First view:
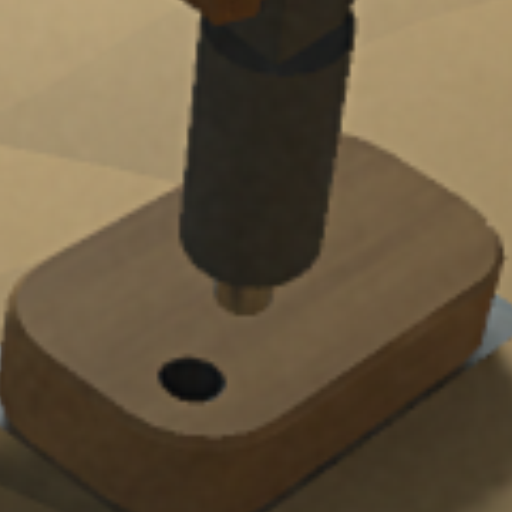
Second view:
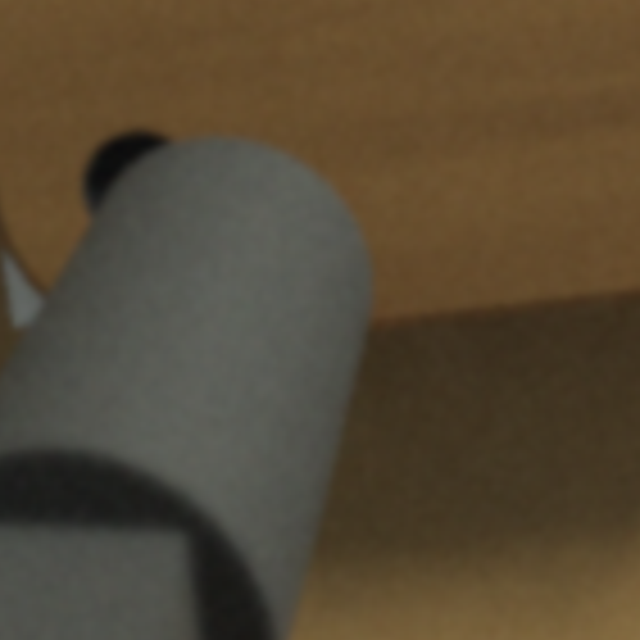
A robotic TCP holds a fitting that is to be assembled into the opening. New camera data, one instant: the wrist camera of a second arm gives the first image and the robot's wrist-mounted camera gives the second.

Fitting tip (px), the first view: [243, 293]
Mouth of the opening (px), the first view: [192, 379]
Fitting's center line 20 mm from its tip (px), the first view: [259, 165]
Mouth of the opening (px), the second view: [140, 188]
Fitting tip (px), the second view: [259, 199]
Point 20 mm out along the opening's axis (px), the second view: [122, 309]
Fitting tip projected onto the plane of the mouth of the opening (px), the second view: [257, 160]
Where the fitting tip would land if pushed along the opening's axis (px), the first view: [232, 346]
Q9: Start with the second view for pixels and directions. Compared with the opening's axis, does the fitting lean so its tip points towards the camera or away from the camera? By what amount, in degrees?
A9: 6.3 deg towards
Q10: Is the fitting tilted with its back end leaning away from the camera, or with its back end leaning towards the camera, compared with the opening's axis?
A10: Away
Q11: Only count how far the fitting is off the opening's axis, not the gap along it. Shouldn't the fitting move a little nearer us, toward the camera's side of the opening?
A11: No
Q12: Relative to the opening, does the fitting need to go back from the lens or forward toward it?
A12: Back from the lens, 2.2 mm.
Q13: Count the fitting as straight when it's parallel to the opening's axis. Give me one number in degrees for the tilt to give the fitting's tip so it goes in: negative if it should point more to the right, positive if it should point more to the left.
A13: +10.0°
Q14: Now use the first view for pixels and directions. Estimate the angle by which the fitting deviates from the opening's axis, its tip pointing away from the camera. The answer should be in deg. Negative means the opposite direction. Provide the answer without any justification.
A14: 11.5
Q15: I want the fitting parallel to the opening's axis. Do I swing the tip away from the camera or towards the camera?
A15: Towards
